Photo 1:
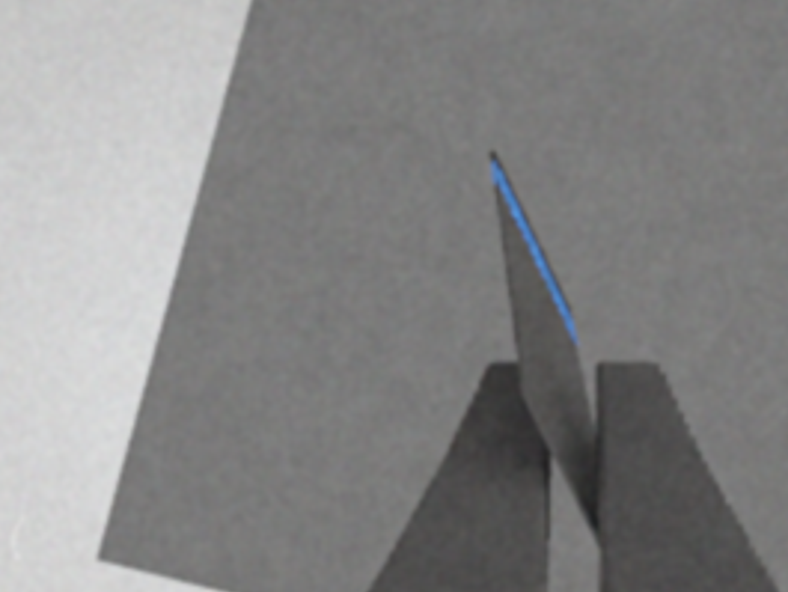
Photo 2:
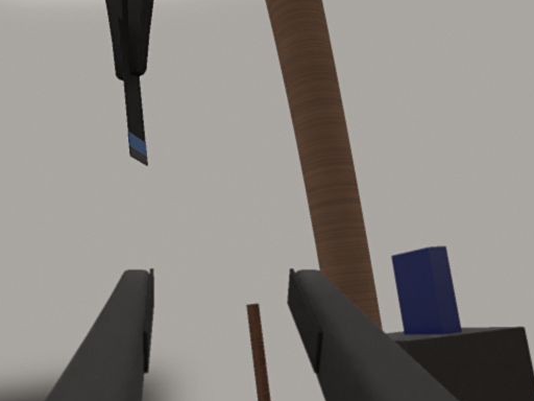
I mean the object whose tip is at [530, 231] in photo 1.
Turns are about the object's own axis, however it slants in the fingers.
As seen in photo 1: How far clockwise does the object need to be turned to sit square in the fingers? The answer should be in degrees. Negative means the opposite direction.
24

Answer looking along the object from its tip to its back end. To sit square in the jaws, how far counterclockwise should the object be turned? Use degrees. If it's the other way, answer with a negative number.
24

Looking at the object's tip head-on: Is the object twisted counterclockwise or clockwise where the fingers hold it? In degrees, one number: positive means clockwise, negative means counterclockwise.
24

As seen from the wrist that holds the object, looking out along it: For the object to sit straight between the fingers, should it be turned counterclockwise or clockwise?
Clockwise
